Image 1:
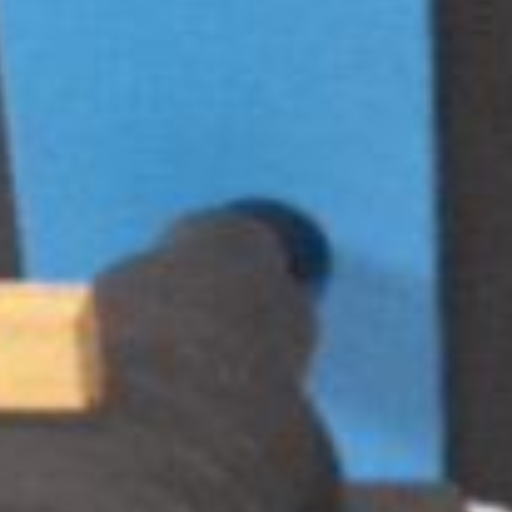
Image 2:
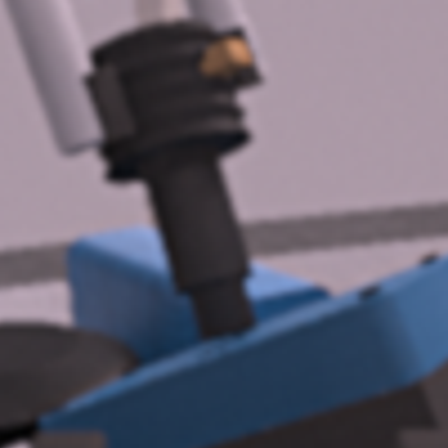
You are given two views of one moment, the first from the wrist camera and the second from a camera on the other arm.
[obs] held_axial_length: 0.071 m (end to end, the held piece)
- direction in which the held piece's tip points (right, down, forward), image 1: [0.24, -0.45, 0.86]
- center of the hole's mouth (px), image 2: (221, 346)
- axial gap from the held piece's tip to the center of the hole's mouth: 1.3 mm
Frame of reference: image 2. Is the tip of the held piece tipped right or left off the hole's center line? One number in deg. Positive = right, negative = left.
-7
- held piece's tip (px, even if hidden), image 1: (219, 268)
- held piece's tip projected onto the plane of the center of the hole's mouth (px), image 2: (232, 340)
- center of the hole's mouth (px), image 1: (258, 267)
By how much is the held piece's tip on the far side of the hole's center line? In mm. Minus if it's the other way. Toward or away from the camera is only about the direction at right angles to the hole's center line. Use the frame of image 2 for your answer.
2.5
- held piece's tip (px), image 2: (230, 335)
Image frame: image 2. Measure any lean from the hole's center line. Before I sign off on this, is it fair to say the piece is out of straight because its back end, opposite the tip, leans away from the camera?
Yes
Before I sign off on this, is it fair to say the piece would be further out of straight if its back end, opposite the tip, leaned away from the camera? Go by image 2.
Yes
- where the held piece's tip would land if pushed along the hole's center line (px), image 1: (220, 263)
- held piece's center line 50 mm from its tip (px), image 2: (170, 131)
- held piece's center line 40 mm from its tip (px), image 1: (128, 477)
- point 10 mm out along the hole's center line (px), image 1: (259, 313)
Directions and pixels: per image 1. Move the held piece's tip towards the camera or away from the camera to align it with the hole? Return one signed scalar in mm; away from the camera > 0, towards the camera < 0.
0.5
